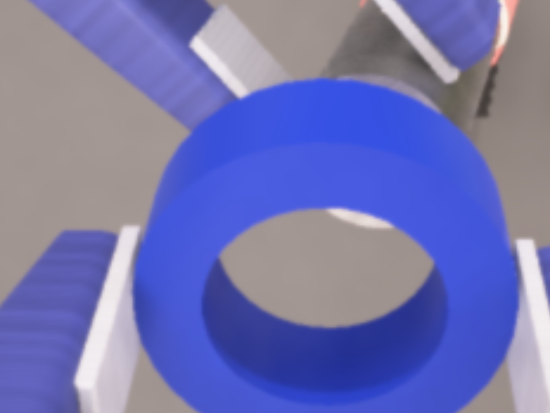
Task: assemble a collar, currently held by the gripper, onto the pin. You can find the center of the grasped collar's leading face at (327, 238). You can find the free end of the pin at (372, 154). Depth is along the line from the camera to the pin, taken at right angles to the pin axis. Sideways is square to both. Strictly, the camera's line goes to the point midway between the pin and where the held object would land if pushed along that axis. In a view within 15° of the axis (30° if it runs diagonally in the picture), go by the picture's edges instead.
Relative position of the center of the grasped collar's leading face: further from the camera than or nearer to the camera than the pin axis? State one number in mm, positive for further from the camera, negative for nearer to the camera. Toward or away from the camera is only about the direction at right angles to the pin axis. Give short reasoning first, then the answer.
Leading end at (327, 238), pin at (372, 154)
Gap along the axis ≈ 27.1 mm
Pushed straight on, it lands at (372, 142)
Its miss has a component of 11.0 px nearer to the camera
Scale that way ≈ 5.87 px/mm
Offset = 11.0 / 5.87 = 1.9 mm
Answer: -1.9
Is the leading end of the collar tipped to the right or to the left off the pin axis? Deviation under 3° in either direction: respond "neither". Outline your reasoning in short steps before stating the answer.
Leading end at (327, 238)
10 mm back along its center line: (325, 284)
If it were straight, that would be at (306, 282)
The difference has a component of 17.9 px to the right
At about 8.25 px/mm, that's 17.9 / 8.25 = 2.2 mm
Its tail end leans asin(2.2 / 10) = 13° that way, so its leading end points to the left
Answer: Left
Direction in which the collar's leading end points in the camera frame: [0.03, -0.58, 0.81]
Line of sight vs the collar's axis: 34°
